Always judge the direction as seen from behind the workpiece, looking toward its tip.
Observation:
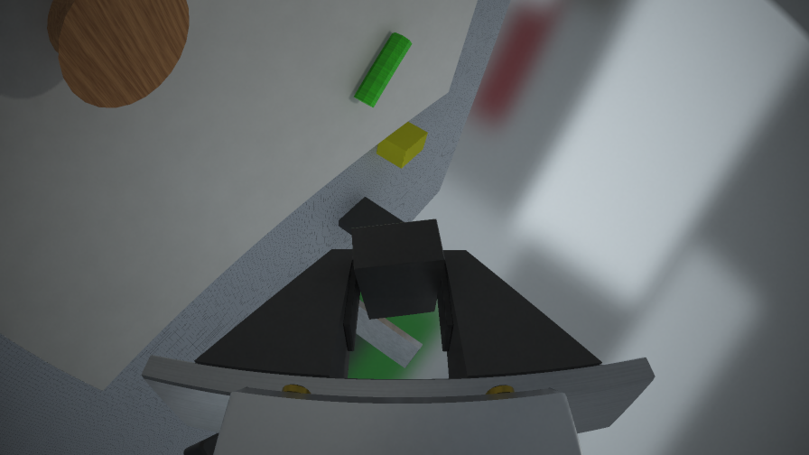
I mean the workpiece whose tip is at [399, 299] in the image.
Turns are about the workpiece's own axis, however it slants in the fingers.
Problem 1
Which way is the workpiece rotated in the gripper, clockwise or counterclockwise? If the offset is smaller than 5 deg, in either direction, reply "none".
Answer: Counterclockwise
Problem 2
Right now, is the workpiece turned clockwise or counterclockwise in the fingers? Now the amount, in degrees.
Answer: Counterclockwise, 7 deg
